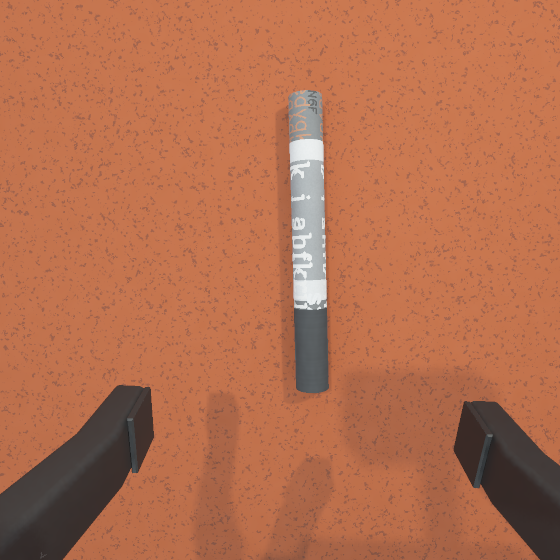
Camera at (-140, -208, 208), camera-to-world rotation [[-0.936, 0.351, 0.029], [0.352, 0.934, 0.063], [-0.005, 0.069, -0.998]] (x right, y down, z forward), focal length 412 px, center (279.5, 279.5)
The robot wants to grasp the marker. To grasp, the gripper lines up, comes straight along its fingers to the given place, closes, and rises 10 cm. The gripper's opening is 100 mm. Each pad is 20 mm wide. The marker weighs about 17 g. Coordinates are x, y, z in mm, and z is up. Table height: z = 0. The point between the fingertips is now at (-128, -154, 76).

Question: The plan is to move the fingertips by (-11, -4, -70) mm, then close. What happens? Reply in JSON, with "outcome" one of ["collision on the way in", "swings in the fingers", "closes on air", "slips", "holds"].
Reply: {"outcome": "holds"}
